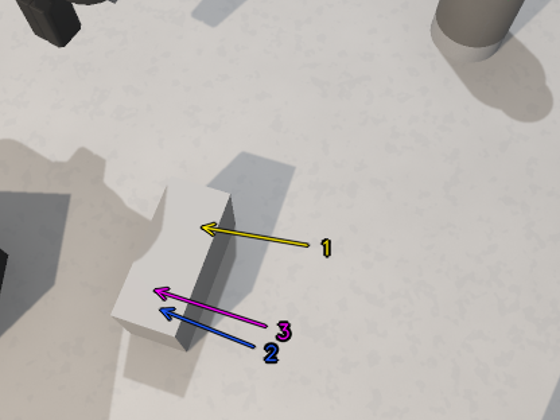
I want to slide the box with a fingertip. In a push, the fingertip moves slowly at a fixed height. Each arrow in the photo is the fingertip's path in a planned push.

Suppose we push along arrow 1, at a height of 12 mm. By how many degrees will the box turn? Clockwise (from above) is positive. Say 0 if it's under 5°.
-33
